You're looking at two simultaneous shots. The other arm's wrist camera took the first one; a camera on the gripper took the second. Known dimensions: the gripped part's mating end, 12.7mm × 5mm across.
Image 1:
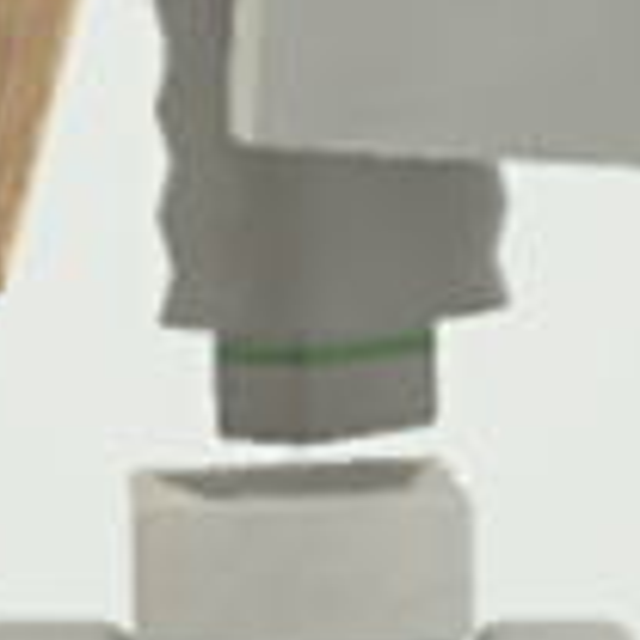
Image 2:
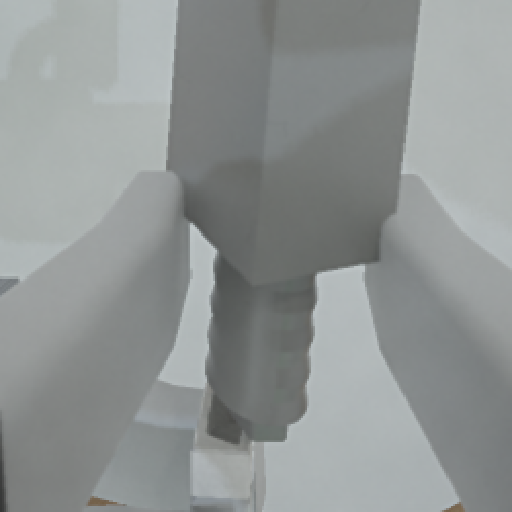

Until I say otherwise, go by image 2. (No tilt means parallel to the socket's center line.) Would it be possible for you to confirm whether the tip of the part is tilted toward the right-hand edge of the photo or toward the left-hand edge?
It is tilted toward the left-hand edge.
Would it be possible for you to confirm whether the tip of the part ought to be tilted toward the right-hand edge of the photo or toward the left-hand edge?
It ought to be tilted toward the right-hand edge.
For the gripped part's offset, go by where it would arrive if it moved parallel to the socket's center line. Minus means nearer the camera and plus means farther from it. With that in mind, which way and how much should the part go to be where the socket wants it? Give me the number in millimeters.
+3 mm
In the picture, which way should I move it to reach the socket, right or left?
left
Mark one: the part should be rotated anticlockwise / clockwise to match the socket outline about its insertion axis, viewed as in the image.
clockwise
